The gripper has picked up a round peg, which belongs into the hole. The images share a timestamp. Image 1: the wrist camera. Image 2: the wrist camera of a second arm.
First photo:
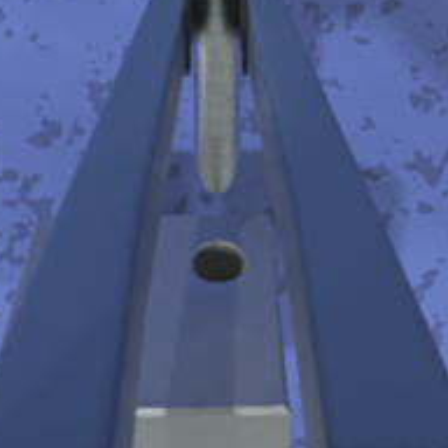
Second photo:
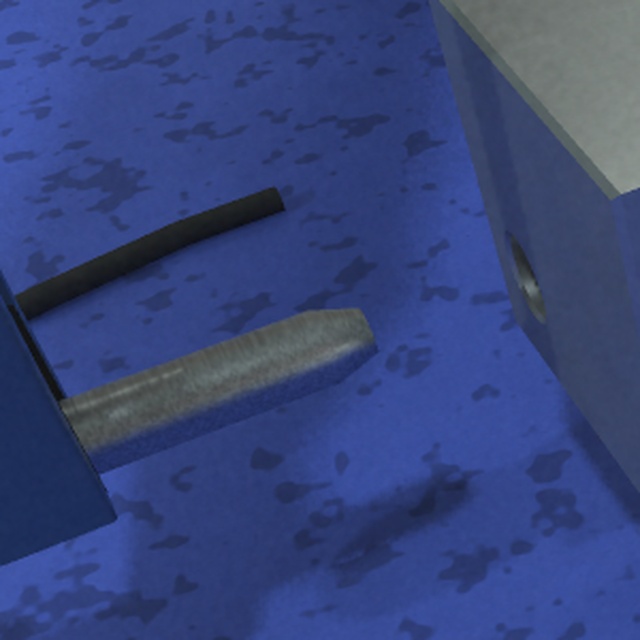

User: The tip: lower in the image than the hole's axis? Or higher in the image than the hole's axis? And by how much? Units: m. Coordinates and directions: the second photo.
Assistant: higher, 0.0007 m
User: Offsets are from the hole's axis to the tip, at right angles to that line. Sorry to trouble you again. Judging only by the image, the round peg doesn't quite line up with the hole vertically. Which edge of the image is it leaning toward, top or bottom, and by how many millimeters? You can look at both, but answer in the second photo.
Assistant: Top, 0.7 mm
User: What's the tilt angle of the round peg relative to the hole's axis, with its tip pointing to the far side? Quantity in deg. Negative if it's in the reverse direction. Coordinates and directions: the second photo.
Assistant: 0
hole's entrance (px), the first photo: x=218, y=261
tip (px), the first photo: x=217, y=183
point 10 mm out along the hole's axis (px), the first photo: x=217, y=223
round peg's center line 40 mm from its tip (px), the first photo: x=215, y=11
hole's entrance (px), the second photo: x=525, y=277
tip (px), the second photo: x=368, y=330
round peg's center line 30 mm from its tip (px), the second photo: x=125, y=421
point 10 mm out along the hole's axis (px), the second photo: x=451, y=305
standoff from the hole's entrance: 0.0208 m
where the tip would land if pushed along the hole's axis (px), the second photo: x=523, y=272
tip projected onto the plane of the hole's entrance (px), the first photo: x=218, y=264
